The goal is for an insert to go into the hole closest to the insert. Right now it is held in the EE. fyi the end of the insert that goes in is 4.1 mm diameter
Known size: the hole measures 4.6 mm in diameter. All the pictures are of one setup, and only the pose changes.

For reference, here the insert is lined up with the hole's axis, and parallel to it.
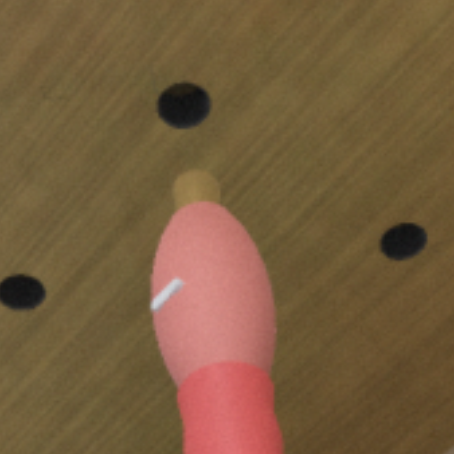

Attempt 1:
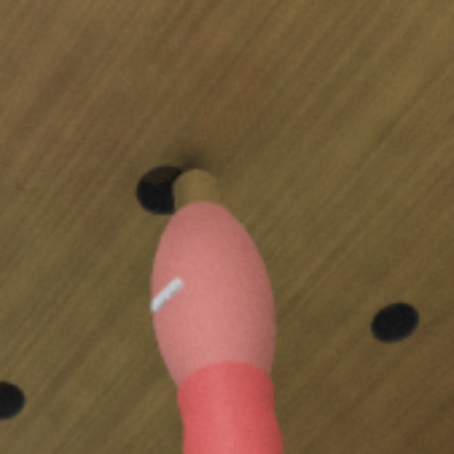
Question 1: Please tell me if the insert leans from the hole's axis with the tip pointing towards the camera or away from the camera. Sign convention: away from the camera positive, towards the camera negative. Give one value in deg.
-5

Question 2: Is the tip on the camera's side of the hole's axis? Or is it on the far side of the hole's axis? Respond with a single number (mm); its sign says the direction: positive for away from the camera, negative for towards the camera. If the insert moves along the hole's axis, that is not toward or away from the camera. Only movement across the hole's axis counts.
-0.3

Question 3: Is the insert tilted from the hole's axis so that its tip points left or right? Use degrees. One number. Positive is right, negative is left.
6

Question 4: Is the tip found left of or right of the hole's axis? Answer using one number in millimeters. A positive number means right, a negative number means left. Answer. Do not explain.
2.8

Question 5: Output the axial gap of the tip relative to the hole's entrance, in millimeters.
1.3 mm

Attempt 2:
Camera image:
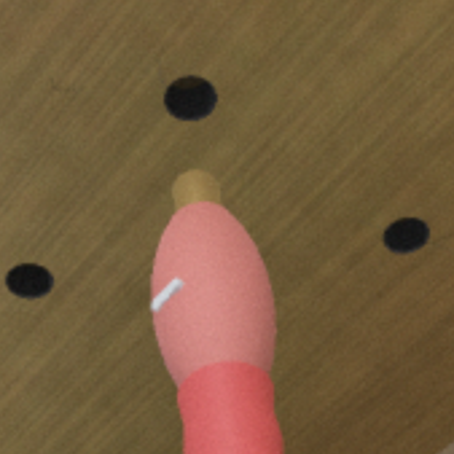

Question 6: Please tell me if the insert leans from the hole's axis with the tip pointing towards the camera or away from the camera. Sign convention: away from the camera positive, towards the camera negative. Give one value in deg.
0

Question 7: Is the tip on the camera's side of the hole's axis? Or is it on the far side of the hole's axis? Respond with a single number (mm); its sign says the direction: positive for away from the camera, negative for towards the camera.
-1.2

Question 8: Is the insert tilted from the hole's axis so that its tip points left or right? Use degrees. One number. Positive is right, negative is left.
-1

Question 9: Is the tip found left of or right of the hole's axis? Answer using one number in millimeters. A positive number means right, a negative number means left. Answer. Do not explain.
-0.5

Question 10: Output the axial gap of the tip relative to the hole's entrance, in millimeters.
14.2 mm

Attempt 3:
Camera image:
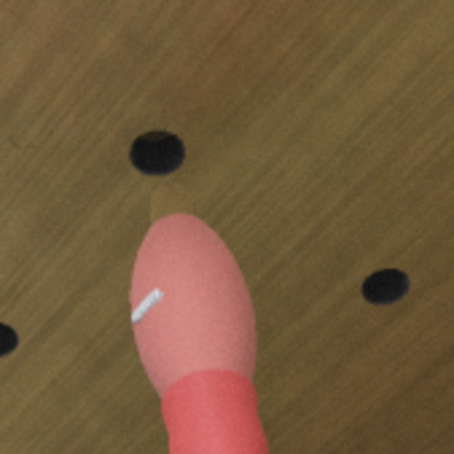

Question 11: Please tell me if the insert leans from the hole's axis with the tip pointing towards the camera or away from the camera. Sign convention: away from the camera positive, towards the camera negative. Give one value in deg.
1

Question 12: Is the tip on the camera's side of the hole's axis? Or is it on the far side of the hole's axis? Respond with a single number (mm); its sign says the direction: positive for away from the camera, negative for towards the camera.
1.0

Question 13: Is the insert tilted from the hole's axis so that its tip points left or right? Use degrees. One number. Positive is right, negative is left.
-2

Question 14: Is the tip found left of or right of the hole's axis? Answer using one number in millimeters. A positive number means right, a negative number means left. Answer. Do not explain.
0.6

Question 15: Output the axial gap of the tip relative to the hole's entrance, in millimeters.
5.3 mm

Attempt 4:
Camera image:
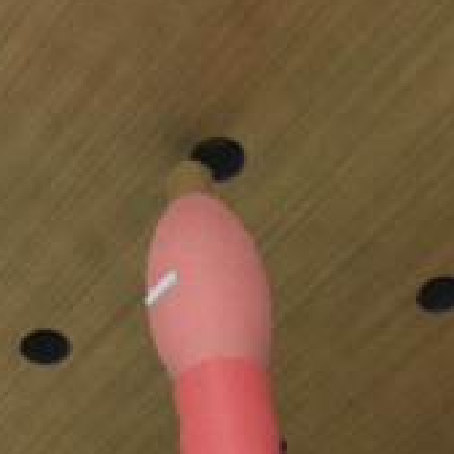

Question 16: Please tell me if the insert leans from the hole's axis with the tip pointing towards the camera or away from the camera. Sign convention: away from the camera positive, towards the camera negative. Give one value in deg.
-1

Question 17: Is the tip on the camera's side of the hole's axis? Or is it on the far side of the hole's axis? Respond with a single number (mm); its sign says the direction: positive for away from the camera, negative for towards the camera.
-0.8

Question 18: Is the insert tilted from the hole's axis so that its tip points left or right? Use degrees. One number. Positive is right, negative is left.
-1

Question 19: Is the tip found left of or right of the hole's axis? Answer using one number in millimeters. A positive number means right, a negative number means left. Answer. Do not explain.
-2.7

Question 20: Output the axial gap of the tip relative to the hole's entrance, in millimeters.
3.0 mm

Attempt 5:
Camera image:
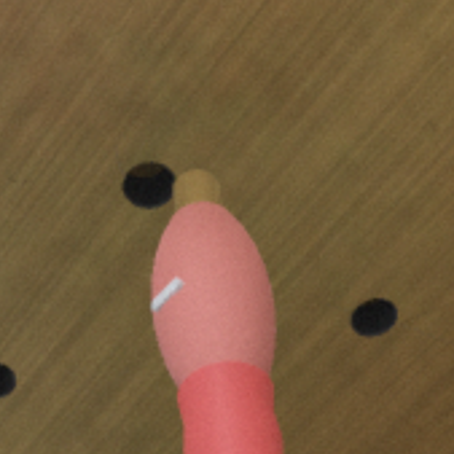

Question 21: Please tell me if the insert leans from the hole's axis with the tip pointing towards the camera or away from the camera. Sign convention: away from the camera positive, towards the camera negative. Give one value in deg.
-5

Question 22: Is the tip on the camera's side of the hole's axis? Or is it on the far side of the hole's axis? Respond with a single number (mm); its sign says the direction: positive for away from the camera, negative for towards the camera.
-3.6

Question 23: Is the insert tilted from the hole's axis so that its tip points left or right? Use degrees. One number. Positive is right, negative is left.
3

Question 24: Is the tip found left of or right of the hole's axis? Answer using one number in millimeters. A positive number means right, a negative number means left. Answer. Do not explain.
4.1

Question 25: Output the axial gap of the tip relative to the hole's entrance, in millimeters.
6.8 mm
